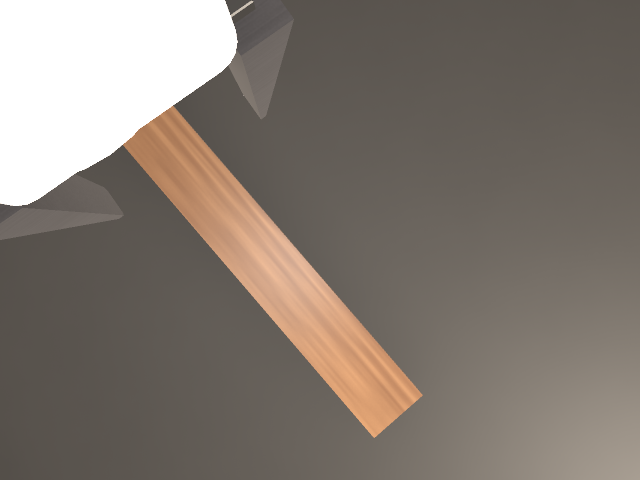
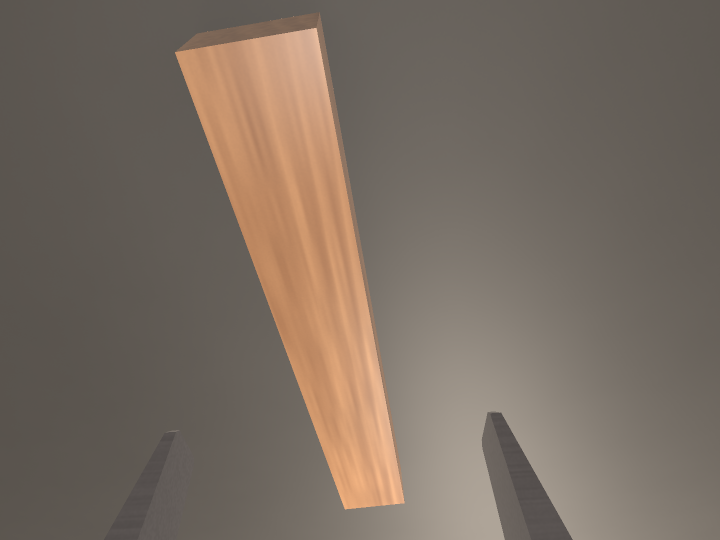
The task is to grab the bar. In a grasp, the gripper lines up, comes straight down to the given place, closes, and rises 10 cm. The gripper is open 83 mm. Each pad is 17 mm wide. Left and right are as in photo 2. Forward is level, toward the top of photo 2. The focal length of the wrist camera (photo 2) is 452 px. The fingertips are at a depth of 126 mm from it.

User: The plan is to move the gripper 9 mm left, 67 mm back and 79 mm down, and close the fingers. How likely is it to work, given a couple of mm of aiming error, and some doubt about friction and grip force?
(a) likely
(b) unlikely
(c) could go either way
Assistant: a
